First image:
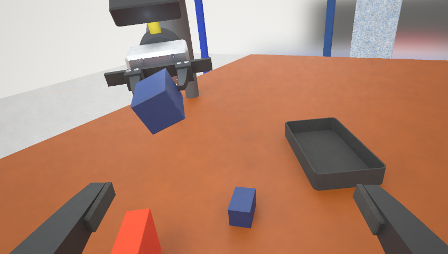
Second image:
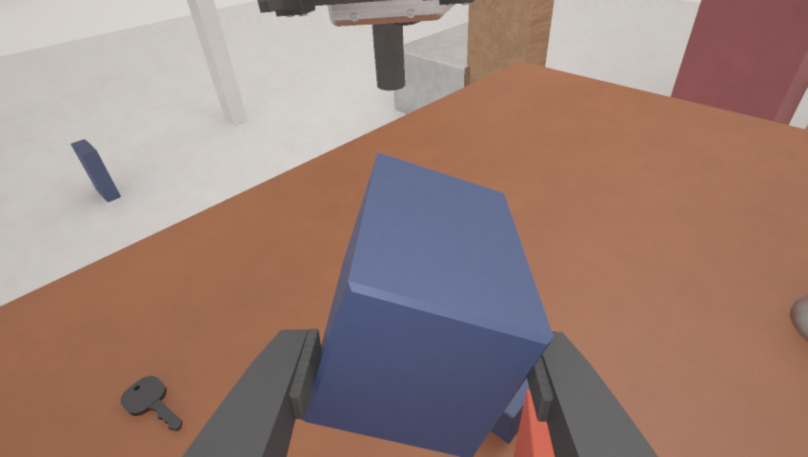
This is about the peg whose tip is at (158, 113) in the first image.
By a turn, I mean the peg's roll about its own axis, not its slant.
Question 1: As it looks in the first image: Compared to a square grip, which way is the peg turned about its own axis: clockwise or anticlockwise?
anticlockwise

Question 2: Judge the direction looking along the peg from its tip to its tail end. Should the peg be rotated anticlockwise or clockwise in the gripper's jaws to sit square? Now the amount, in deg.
clockwise, 19.0°

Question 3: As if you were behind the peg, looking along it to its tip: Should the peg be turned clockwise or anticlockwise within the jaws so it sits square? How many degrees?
anticlockwise, 19.0°

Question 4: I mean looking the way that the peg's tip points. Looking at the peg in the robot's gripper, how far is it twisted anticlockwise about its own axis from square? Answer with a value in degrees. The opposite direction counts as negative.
-19.0
